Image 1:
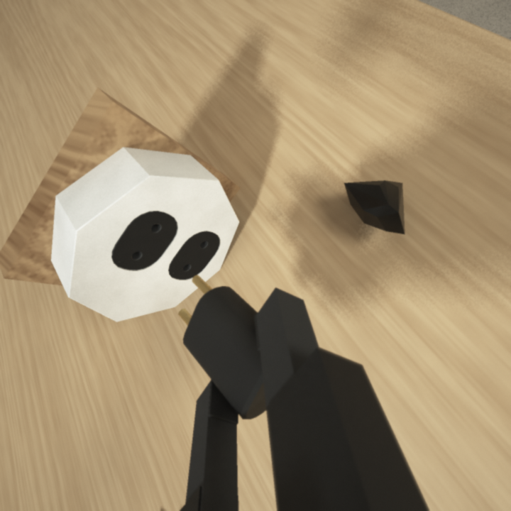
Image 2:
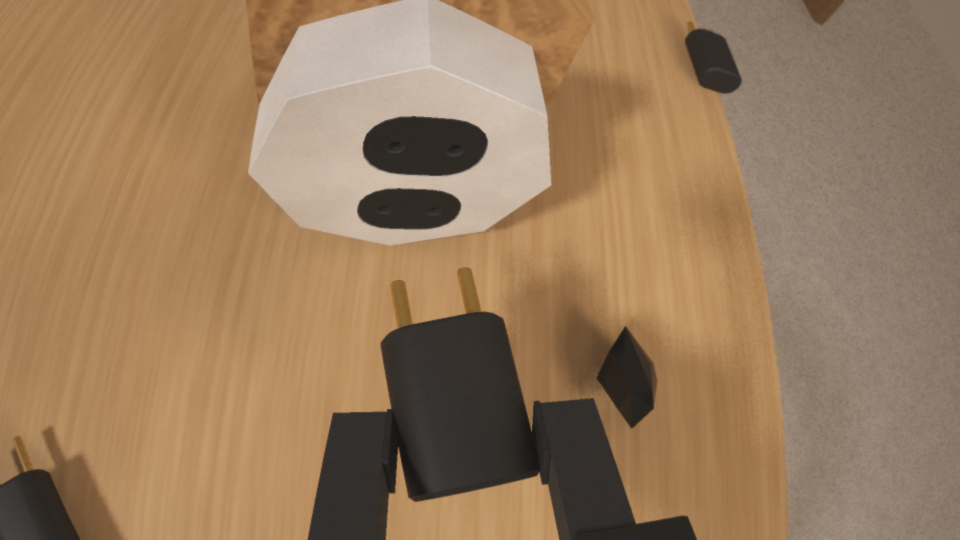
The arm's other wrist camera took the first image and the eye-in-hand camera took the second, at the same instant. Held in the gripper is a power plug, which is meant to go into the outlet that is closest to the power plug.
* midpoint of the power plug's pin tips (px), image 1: (188, 295)
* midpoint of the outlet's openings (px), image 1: (146, 242)
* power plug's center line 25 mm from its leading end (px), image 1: (218, 328)
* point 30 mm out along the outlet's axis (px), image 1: (173, 278)
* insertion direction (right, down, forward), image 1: [-0.61, -0.60, 0.51]
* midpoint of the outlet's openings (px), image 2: (425, 149)
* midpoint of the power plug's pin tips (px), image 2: (430, 276)
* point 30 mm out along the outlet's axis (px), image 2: (429, 233)
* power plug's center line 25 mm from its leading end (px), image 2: (448, 360)
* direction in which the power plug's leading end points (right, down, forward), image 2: [-0.22, -0.89, 0.40]
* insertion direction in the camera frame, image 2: [-0.09, -0.92, 0.38]
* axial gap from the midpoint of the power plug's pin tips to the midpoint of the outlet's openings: 42.3 mm
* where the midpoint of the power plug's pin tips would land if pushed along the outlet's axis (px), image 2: (424, 152)
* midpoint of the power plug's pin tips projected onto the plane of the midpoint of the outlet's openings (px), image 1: (149, 243)

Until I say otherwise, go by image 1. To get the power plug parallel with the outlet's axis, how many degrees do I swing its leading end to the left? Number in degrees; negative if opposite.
-4

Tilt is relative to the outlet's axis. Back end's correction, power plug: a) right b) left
b

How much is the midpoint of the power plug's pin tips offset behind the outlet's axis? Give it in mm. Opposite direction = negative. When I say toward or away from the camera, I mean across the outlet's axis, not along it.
+1.7

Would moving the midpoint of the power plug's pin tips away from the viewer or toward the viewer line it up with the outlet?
toward

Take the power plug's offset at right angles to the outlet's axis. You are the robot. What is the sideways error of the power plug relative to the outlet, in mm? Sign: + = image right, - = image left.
+0.8 mm

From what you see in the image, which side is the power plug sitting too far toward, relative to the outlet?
The right

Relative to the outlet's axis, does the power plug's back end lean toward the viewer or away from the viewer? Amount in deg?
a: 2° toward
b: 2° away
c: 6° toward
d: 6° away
c

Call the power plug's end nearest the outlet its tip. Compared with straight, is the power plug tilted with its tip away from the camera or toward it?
It's tilted with its tip away from the camera.

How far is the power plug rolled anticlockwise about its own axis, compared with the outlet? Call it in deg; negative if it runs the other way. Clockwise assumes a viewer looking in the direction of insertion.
+13

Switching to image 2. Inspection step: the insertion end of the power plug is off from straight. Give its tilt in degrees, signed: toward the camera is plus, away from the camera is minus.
-2°

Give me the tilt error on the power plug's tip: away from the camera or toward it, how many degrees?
Away from the camera, 2°
